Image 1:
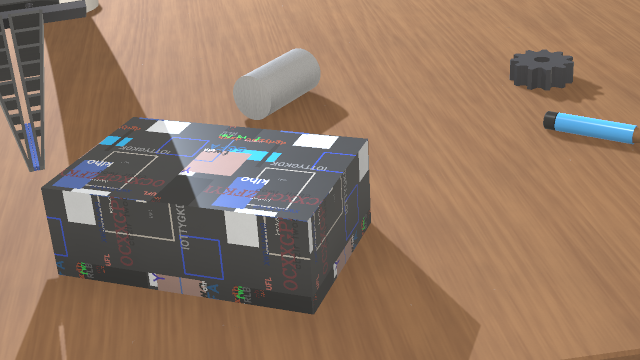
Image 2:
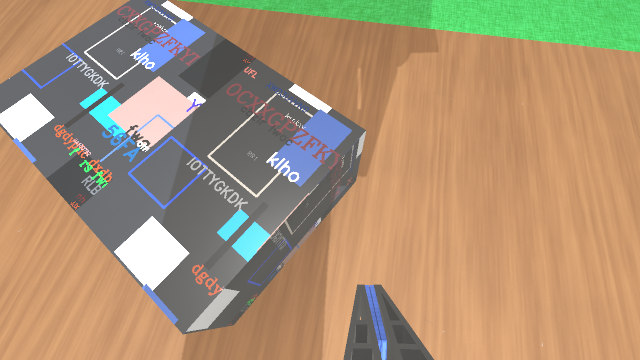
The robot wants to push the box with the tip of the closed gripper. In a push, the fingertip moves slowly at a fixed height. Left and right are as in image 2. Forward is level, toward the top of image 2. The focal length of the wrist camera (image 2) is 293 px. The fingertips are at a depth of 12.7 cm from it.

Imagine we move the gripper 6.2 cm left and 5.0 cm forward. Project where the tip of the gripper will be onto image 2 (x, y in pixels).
(239, 188)

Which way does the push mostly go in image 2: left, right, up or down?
left

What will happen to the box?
It slides along with almost no turn.
